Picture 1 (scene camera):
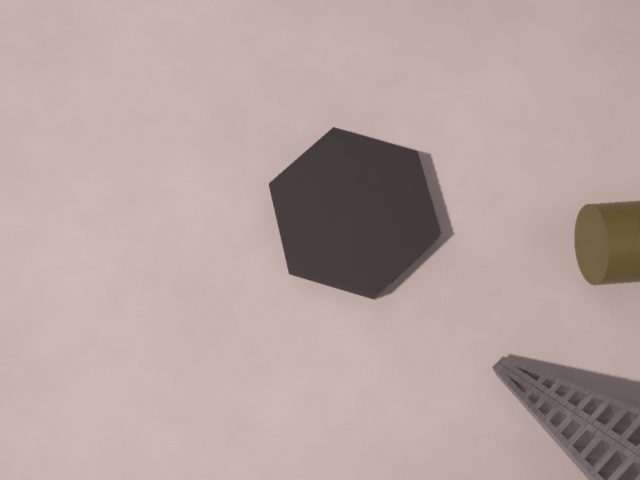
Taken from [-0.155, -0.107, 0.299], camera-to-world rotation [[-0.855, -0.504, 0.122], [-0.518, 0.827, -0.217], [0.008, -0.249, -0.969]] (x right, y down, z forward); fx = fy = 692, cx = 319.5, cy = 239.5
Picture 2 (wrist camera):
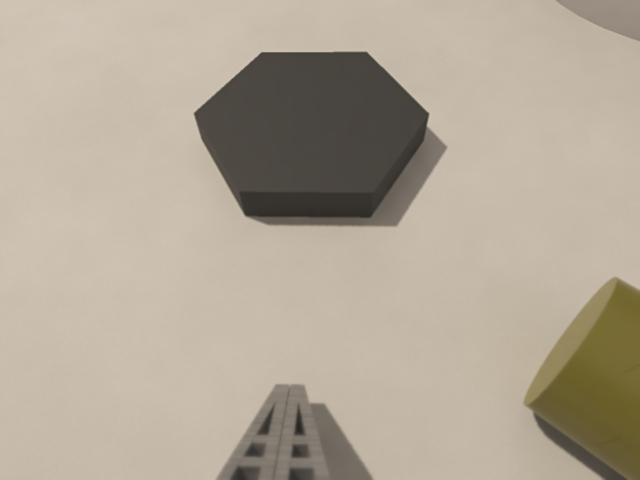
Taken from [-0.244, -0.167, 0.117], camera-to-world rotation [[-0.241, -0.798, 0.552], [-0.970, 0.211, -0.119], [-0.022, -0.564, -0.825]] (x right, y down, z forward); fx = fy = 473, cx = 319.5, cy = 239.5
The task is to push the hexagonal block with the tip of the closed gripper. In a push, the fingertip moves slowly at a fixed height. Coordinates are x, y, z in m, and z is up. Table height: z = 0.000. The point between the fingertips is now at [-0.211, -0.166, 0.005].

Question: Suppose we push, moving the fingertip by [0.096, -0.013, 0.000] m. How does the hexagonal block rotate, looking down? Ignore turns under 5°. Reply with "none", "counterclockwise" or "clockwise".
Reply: clockwise
